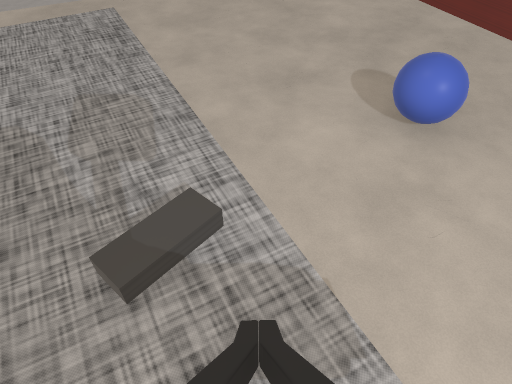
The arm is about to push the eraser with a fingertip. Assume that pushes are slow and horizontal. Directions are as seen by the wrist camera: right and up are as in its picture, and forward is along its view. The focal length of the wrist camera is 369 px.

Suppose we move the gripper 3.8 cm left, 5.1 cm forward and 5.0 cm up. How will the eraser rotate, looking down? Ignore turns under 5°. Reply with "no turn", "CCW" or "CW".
CCW
